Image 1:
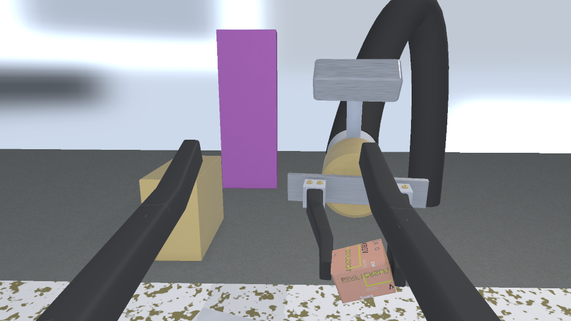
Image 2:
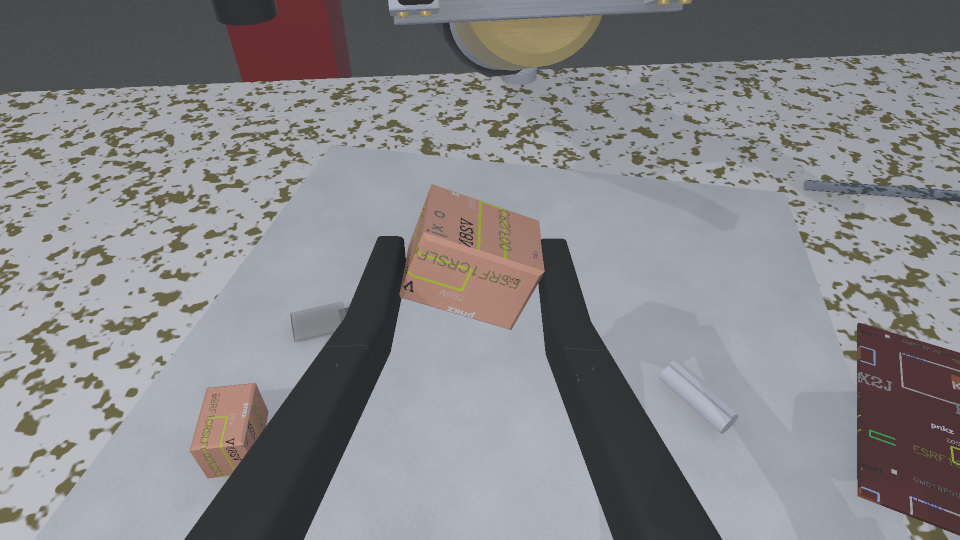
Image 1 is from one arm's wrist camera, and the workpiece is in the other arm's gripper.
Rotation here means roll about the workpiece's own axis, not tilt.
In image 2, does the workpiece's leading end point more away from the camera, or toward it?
Away

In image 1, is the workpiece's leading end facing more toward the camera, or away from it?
Toward

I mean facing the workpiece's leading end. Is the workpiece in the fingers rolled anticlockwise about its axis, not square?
Yes
